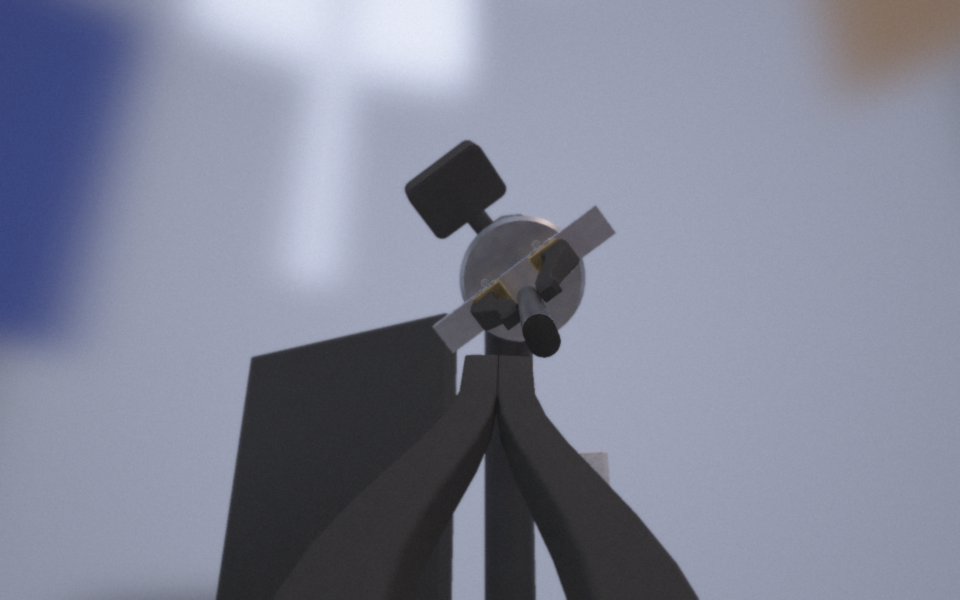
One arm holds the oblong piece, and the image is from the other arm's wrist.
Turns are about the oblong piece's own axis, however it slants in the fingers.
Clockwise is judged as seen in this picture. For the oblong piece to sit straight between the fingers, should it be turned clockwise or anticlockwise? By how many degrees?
13° anticlockwise
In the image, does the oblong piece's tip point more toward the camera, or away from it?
Toward
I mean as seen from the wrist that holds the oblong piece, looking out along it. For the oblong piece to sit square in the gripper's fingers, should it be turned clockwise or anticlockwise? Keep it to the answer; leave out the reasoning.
Clockwise
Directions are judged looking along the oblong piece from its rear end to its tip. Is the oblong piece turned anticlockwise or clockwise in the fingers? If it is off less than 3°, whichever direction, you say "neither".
Anticlockwise
